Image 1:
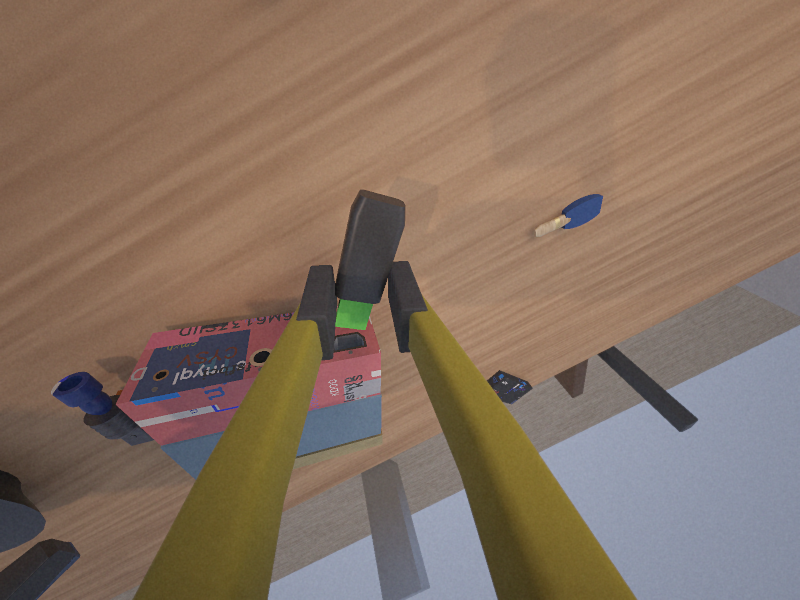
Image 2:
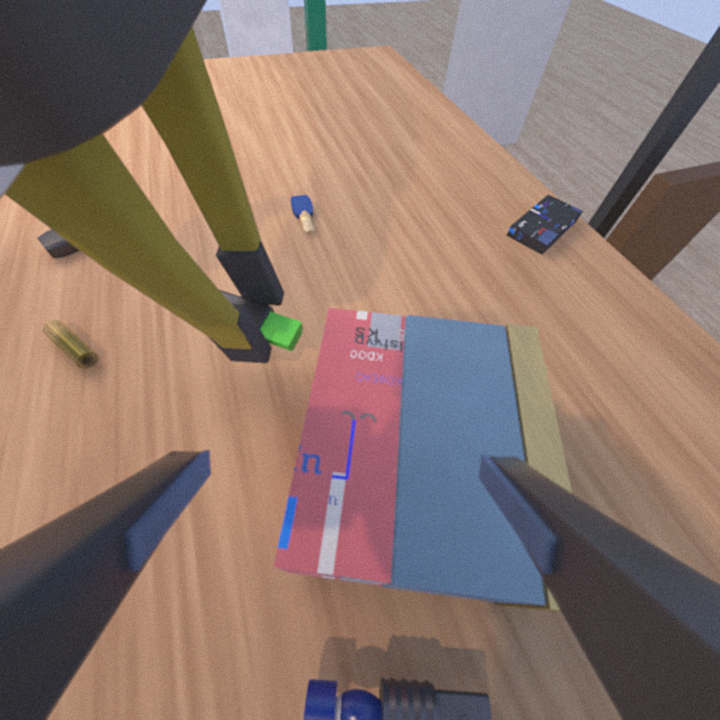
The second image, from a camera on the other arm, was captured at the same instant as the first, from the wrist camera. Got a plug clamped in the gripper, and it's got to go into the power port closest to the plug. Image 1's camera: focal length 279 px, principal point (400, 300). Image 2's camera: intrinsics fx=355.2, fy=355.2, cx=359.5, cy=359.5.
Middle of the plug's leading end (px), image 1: (349, 322)
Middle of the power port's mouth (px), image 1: (348, 341)
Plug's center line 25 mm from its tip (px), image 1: (362, 275)
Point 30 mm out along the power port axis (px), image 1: (343, 291)
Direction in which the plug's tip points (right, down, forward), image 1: [-0.29, 0.79, 0.54]
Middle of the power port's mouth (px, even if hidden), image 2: (324, 345)
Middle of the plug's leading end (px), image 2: (296, 338)
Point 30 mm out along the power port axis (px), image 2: (258, 337)
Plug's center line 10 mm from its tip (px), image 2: (276, 331)
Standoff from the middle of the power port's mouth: 13 mm
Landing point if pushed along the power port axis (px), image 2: (325, 341)
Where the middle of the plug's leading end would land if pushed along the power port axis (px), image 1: (351, 342)

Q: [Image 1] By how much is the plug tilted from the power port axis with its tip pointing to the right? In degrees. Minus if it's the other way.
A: -15

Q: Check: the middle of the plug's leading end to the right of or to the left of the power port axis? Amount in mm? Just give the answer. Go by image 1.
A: Right, 2 mm

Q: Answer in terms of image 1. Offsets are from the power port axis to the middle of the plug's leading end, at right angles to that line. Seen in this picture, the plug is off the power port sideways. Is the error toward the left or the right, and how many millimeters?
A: Toward the right, 2 mm

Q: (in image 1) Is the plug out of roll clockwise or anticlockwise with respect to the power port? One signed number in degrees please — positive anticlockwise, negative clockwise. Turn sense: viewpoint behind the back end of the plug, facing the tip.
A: -8

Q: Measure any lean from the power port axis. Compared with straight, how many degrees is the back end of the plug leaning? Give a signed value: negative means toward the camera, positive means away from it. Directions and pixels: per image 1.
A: +2°

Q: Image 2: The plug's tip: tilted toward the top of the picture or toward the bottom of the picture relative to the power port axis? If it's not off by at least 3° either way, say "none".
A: Down

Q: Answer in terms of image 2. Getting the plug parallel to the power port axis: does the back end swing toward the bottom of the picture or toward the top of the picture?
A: Down
